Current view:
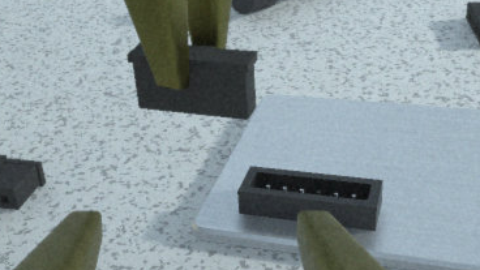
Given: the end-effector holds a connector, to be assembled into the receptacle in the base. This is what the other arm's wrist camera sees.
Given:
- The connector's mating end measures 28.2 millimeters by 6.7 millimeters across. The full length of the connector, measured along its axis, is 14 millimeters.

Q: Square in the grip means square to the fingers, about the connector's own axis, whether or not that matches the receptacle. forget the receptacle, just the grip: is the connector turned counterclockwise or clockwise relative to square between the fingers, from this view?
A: counterclockwise
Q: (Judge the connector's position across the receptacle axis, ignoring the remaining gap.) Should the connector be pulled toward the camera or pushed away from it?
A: pulled
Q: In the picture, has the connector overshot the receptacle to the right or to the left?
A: It has overshot to the left.
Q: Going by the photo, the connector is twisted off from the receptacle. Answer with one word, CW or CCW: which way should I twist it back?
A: CCW
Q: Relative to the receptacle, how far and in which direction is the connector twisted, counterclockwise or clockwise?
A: It's twisted 2.3° clockwise.
